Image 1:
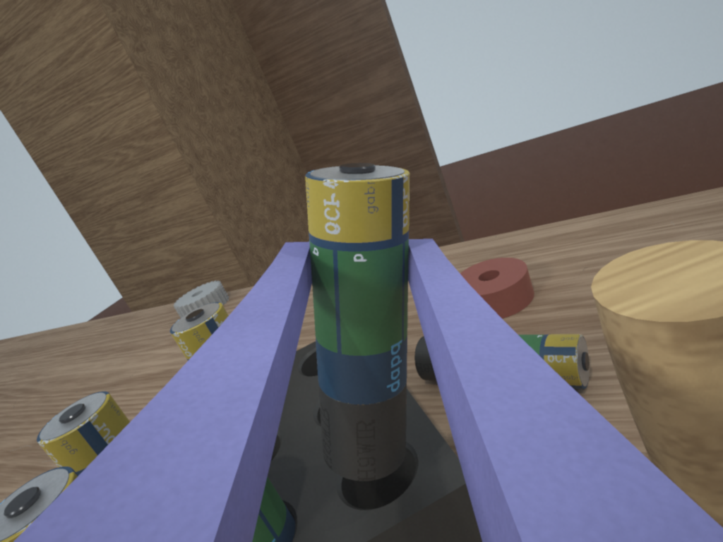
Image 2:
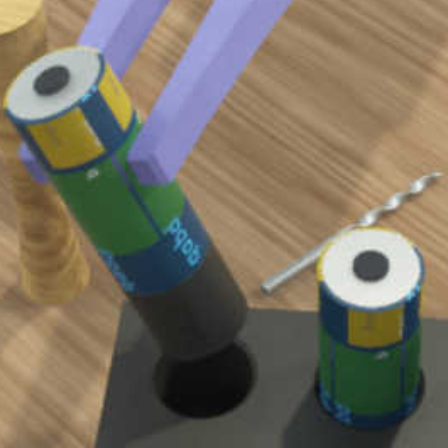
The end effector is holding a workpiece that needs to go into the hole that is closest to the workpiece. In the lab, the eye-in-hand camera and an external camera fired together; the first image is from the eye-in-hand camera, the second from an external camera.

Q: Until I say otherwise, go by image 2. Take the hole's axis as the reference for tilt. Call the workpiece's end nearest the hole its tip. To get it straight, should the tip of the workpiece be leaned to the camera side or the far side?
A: Lean it 9° to the far side.

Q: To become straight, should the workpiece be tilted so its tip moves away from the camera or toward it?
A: It should be tilted so its tip moves away from the camera.

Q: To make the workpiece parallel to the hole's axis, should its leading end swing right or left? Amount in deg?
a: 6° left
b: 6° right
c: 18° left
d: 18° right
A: c

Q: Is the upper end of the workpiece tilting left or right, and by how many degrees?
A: Left, 18 degrees

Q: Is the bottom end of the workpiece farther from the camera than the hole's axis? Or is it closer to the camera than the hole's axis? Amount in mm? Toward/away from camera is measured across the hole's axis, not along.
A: Farther, 4 mm

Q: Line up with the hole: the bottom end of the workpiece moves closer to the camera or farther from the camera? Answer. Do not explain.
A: Closer
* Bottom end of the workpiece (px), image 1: (364,450)
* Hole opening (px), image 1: (376,471)
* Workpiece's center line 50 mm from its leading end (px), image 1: (359,264)
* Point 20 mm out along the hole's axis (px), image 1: (348,415)
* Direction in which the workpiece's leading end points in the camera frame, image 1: [0.02, 0.94, 0.35]
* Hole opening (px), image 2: (202,373)
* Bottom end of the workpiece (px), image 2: (203,322)
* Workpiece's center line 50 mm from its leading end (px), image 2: (100,158)
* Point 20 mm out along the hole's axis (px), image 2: (196,318)
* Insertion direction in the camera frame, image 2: [0.05, 0.64, 0.77]
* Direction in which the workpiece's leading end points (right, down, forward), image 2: [0.38, 0.67, 0.64]
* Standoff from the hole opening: 12 mm
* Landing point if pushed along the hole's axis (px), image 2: (206,355)
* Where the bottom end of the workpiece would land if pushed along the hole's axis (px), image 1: (381,483)
